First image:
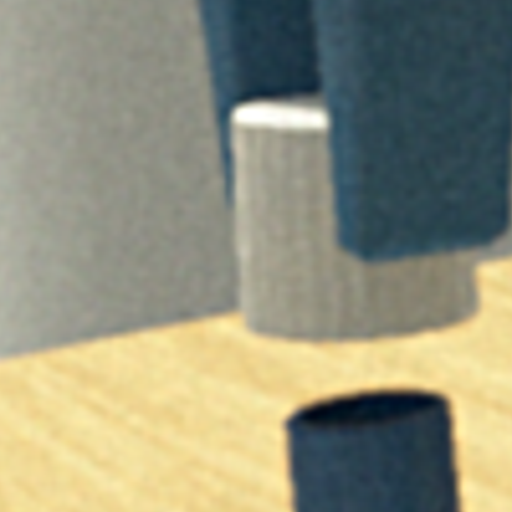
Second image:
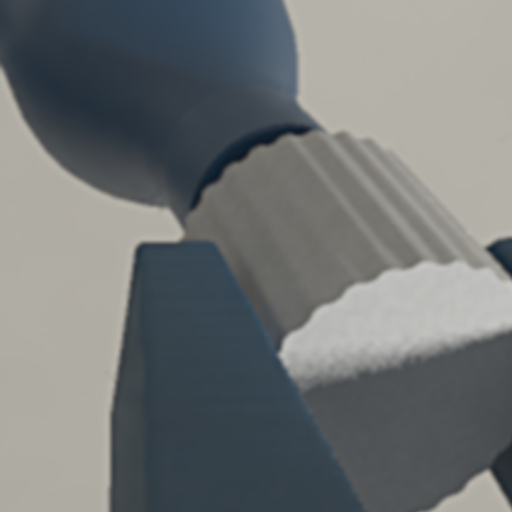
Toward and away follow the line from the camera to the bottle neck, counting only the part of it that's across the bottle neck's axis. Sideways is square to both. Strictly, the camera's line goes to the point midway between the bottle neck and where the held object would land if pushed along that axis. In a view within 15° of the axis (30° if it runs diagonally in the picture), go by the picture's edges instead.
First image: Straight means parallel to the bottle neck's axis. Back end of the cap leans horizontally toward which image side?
Right

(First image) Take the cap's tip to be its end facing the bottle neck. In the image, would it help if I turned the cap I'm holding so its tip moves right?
Yes

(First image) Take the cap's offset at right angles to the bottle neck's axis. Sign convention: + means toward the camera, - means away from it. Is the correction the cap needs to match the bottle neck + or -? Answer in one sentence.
The correction is -.
